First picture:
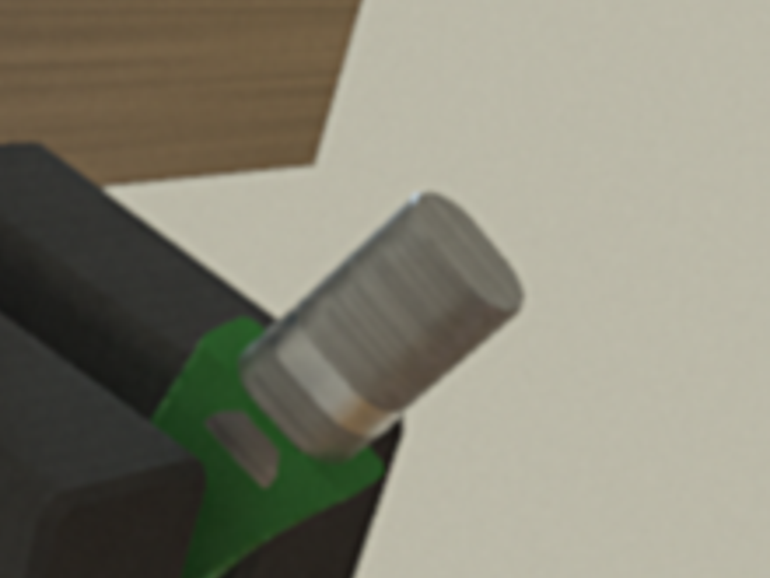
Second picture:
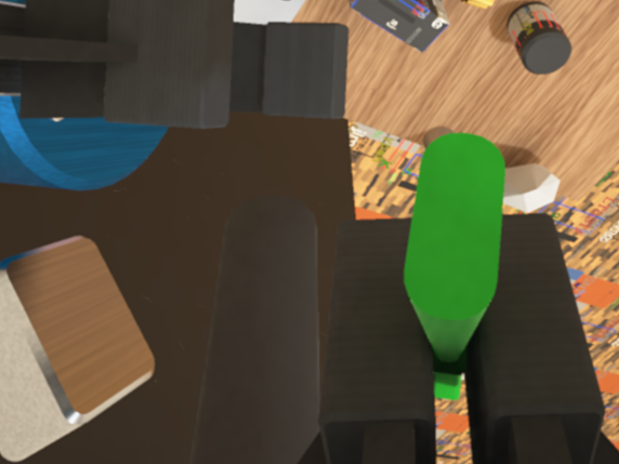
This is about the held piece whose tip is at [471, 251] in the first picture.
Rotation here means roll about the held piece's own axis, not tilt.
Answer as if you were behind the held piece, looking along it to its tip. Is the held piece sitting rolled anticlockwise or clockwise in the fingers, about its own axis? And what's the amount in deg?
Clockwise, 10°
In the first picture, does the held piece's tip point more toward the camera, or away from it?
Toward
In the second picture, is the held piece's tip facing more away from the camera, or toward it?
Away
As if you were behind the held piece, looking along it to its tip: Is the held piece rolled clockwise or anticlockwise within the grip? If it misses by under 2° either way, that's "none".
Clockwise
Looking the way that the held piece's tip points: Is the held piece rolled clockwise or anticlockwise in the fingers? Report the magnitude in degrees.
Clockwise, 10°
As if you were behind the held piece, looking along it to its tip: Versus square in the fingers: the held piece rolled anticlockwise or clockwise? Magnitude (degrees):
Clockwise, 10°
